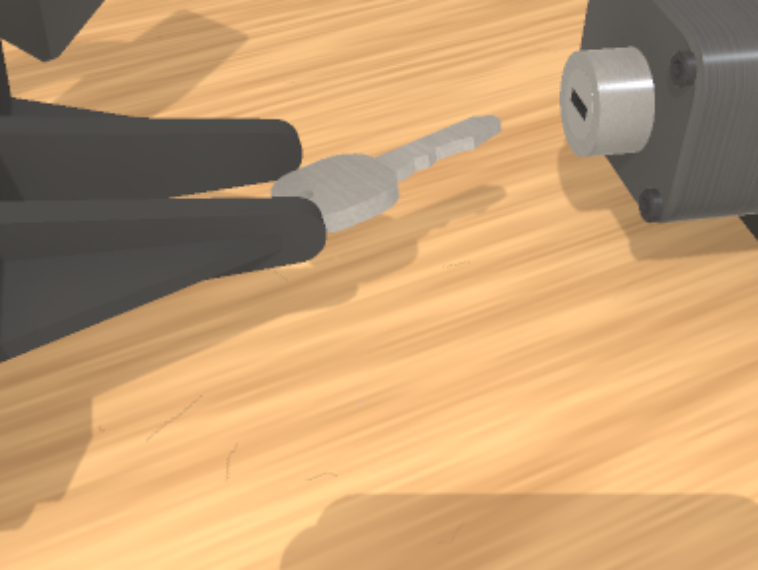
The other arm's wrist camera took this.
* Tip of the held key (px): (497, 123)
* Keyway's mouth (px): (579, 104)
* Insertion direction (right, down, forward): [0.98, -0.10, 0.15]
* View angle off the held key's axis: 60 deg
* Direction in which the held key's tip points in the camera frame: [0.86, -0.39, 0.32]
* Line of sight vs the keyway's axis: 68 deg
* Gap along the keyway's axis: 16.5 mm
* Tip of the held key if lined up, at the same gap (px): (497, 111)
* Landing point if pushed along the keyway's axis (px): (578, 116)

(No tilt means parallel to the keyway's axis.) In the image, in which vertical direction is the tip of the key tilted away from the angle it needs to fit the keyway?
Up

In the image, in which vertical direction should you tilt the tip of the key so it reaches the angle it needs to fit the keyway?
Down

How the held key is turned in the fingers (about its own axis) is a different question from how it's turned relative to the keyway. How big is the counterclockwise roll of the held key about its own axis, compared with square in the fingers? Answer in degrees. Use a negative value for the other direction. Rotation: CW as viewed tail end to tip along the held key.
+11

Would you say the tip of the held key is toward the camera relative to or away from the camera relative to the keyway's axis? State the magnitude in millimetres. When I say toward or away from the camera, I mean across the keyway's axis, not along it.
Away, 0.7 mm

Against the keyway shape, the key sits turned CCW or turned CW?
CCW

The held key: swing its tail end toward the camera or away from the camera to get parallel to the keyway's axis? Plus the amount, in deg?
Away, 13 deg
